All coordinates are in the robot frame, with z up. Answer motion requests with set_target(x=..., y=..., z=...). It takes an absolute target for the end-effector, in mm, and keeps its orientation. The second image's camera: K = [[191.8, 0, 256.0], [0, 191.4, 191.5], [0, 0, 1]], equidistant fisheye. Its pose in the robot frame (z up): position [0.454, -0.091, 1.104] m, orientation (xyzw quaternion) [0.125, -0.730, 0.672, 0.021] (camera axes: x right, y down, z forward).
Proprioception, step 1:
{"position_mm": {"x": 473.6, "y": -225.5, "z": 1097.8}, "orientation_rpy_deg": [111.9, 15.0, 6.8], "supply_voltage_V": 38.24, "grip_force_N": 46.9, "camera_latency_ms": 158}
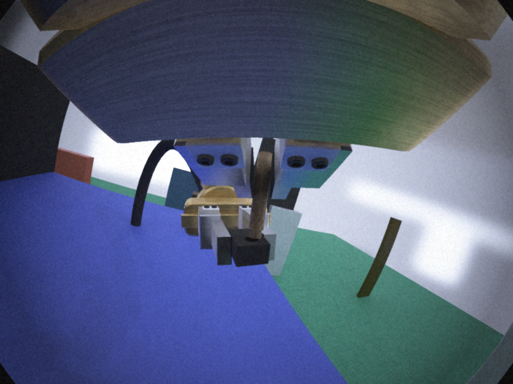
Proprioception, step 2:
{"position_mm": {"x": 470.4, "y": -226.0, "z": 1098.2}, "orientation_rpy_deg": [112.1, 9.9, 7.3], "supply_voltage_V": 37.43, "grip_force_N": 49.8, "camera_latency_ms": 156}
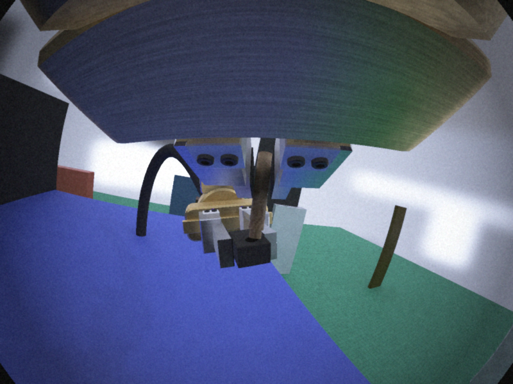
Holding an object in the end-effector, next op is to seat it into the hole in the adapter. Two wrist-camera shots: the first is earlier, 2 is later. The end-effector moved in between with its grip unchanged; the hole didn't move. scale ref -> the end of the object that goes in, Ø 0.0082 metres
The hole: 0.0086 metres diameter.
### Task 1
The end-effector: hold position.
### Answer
set_target(x=470.4, y=-226.0, z=1098.2)
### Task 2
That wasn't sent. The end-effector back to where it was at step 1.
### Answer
set_target(x=473.6, y=-225.5, z=1097.8)
